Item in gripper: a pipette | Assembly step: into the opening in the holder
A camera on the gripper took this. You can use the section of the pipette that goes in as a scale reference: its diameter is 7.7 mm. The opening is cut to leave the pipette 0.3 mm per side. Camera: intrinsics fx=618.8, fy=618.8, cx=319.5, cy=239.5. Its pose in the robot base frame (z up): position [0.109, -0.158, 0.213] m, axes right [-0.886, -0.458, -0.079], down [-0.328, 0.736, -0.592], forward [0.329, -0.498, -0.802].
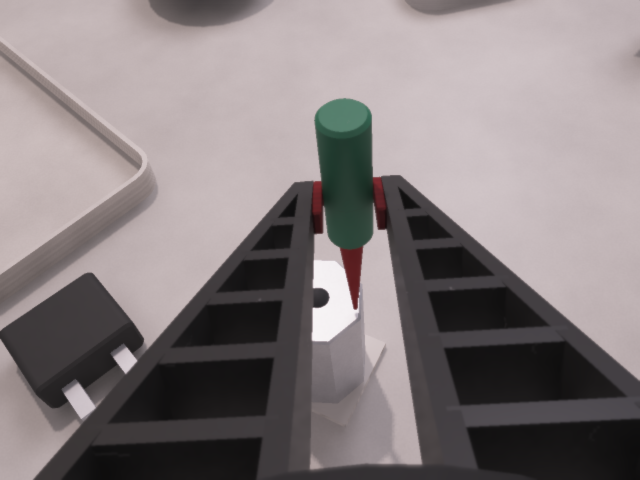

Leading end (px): (355, 308)
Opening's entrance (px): (317, 297)
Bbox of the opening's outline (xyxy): [305, 287, 329, 308]
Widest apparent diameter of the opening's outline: 24 px
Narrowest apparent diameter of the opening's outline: 21 px
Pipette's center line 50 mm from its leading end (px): (349, 211)
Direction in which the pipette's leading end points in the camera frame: [0.08, 0.59, 0.80]
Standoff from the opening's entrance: 2 mm
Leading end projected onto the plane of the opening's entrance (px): (355, 311)
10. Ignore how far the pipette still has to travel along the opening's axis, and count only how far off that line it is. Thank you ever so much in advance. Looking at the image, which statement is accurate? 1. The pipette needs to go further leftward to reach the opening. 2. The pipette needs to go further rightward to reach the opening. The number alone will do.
1
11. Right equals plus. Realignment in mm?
-12 mm
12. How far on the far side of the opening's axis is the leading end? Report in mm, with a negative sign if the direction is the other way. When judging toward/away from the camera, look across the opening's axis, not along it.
-7
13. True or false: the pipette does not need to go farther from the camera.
False
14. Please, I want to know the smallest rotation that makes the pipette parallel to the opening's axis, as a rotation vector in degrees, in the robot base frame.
[0, 0, 0]
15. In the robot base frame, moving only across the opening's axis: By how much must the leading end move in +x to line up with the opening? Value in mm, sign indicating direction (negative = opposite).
14
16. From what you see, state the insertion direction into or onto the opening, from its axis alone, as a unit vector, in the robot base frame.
[0.00, 0.00, -1.00]
